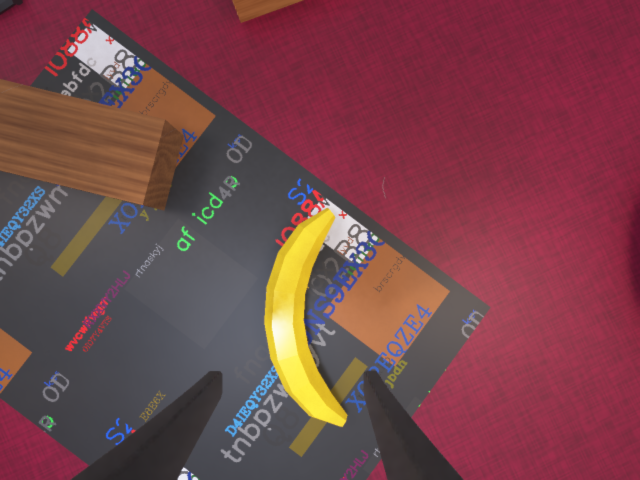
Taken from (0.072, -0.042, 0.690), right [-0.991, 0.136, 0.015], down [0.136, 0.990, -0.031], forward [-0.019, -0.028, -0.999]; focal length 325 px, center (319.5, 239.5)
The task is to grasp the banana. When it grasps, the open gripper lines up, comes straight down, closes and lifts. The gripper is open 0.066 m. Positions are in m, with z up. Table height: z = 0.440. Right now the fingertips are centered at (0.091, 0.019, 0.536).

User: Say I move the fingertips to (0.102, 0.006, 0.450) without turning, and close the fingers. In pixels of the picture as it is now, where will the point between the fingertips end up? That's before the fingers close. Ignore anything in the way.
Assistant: (284, 320)

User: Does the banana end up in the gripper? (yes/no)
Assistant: yes
